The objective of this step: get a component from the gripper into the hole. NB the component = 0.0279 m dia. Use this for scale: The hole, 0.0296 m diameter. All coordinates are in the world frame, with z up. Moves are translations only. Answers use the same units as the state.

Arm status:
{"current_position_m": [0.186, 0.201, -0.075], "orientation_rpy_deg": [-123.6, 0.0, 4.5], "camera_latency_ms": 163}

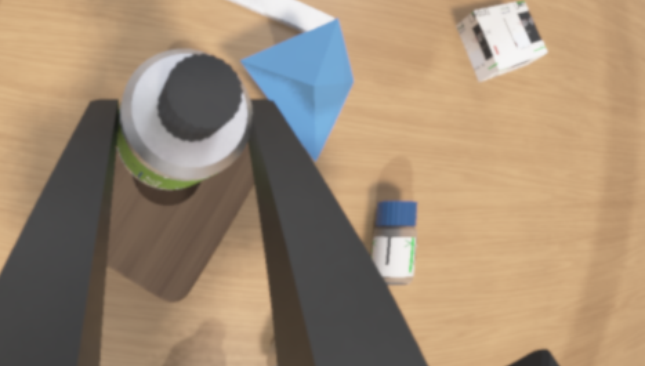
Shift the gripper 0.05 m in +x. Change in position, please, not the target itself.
[0.050, 0.000, 0.000]
